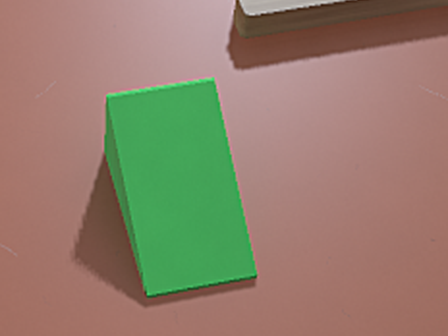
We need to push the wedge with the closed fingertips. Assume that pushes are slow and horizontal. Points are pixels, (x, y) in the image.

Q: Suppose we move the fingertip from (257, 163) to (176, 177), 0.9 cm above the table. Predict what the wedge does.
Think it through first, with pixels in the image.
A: In the image, it goes mostly left.
The center of mass is at (172, 173). Projected to the push's height, it's at (171, 179).
The push's line passes through the center of mass.
Pushing left, through the center of mass, slides it with almost no turn.
Answer: It slides along with almost no turn.
